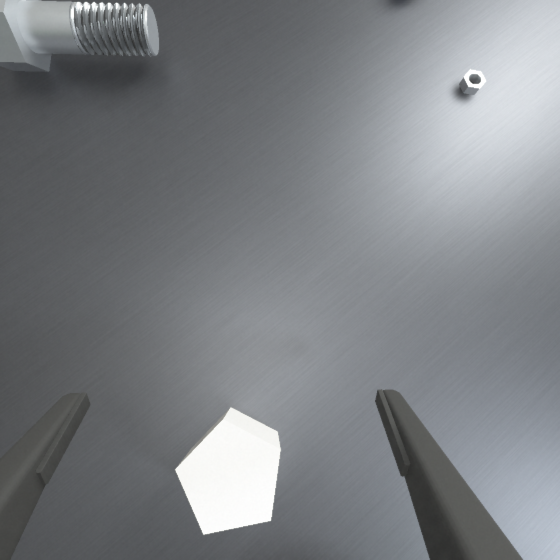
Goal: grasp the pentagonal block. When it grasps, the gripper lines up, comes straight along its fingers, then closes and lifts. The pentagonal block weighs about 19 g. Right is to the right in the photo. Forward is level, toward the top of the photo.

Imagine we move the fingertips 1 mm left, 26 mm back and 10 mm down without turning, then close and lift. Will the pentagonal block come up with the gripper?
Yes.

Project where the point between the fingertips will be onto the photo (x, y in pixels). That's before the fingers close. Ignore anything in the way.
(232, 469)

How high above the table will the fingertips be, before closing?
15 mm
